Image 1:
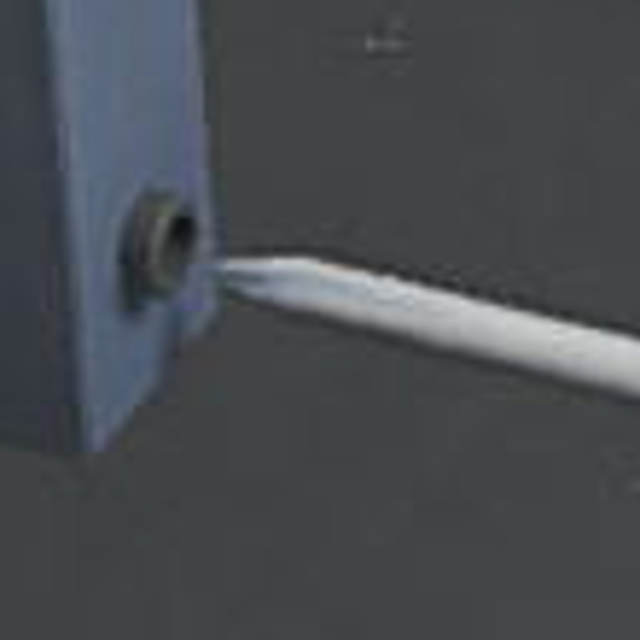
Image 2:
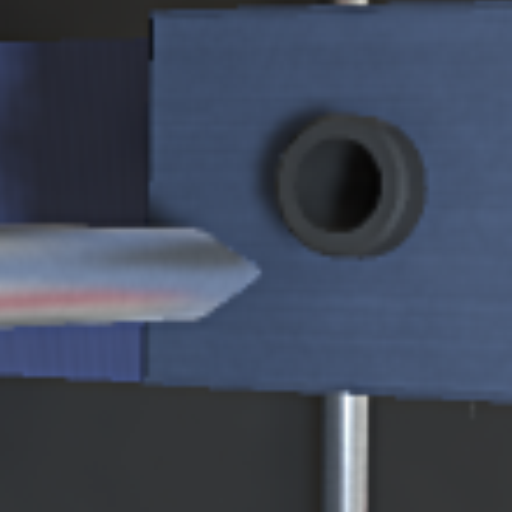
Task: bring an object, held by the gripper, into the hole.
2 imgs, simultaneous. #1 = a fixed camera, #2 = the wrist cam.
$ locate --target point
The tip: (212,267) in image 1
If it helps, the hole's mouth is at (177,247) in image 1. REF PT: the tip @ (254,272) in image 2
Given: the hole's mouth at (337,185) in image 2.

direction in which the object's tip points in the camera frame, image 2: [0.57, -0.02, 0.82]

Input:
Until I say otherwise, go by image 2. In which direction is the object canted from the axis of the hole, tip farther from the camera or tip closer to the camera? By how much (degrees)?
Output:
2.5° closer
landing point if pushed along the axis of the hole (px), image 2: (255,272)
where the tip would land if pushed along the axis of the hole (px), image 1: (211,267)
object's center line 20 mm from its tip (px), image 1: (424,320)
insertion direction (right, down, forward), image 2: [0.53, -0.01, 0.85]

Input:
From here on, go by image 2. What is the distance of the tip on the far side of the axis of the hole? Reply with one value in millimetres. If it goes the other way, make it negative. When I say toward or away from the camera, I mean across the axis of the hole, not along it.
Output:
5.3
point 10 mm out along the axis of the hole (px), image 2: (265,178)
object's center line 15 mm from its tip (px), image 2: (125,274)
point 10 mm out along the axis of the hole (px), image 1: (283,270)

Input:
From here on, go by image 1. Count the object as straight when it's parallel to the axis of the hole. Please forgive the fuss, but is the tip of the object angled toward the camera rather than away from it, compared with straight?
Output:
Yes

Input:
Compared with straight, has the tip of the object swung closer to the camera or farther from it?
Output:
closer

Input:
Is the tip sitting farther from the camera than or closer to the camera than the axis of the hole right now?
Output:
farther
